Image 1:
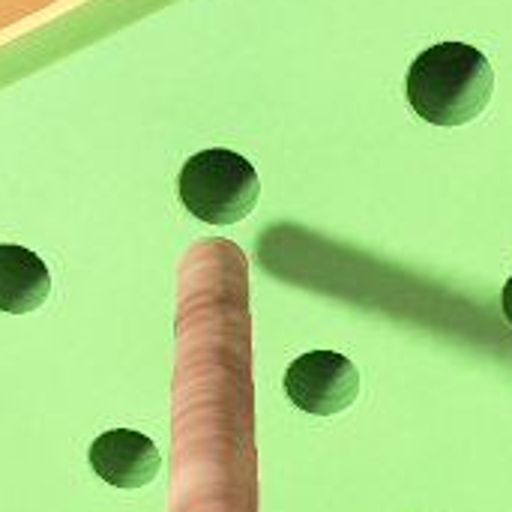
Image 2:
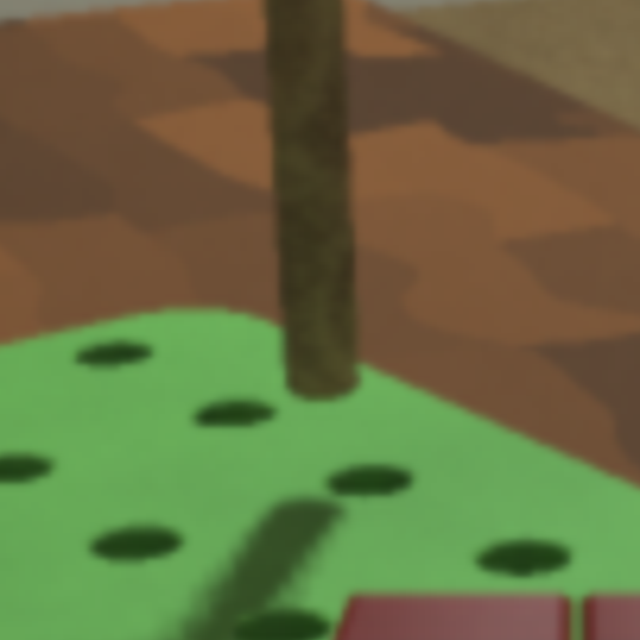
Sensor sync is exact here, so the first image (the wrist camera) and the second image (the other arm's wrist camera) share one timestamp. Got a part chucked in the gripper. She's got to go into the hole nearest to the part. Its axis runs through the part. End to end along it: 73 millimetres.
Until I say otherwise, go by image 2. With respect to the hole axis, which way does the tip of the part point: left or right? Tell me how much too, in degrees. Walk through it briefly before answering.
Tip at (322, 387)
30 mm back along its center line: (309, 121)
If it were straight, that would be at (308, 112)
The difference has a component of 1.1 px right
At about 9.86 px/mm, that's 1.1 / 9.86 = 0.1 mm
Its rear end leans asin(0.1 / 30) = 0° that way
Final answer: 0°

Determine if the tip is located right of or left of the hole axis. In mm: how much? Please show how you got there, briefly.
Tip at (322, 387), hole at (368, 480)
Gap along the axis ≈ 11.1 mm
Pushed straight in, it lands at (327, 484)
Its miss has a component of 41.4 px left
Scale that way ≈ 9.37 px/mm
Offset = 41.4 / 9.37 = 4.4 mm
Final answer: 4.4 mm left

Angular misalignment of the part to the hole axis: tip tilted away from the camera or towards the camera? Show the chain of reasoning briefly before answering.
If it were straight, the part would be seen about 71° from end-on
It's seen about 65° from end-on
Its rear end leans 71 - 65 = 6° towards the camera, so its tip points away from the camera
Final answer: away
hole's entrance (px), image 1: (219, 189)
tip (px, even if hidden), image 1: (212, 267)
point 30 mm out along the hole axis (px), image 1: (188, 309)
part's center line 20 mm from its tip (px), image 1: (212, 356)
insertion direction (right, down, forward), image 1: [0.11, -0.57, 0.82]
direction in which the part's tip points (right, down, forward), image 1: [0.00, -0.57, 0.82]
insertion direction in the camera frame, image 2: [0.02, 0.94, 0.35]
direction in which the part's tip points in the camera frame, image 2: [0.01, 0.89, 0.45]
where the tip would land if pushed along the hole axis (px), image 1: (222, 225)

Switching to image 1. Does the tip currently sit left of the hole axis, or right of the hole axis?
right

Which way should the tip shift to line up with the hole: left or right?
left
